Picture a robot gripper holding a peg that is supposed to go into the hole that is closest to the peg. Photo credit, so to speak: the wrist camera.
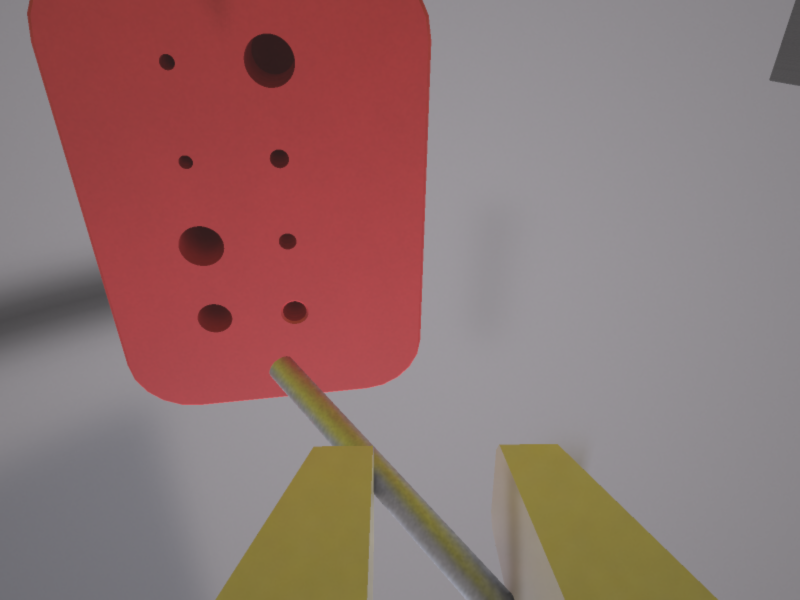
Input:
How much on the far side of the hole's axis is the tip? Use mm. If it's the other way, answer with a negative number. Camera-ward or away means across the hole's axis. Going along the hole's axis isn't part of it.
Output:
-1.1
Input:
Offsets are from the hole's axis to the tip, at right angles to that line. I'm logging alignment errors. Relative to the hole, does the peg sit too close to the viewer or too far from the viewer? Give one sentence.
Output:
It sits too close to the viewer.
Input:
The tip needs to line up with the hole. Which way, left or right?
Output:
Right
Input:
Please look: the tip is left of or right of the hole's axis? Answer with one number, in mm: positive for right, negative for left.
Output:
-2.3
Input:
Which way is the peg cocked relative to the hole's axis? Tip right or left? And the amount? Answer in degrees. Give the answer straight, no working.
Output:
Left, 33°
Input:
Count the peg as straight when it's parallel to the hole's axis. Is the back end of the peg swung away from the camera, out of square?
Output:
Yes
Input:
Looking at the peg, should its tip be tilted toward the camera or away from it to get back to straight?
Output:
away
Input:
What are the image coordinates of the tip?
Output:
(281, 367)
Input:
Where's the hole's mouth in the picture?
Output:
(294, 312)
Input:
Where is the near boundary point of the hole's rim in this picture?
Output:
(295, 302)
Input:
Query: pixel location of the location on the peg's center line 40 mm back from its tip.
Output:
(445, 548)
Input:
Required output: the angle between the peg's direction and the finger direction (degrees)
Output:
46°
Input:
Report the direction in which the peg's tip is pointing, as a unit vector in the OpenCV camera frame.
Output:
[-0.66, -0.53, 0.53]
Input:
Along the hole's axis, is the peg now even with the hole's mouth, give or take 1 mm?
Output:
No
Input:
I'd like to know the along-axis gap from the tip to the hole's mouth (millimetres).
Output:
20.2 mm
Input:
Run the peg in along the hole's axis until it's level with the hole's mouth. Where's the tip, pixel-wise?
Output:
(283, 307)
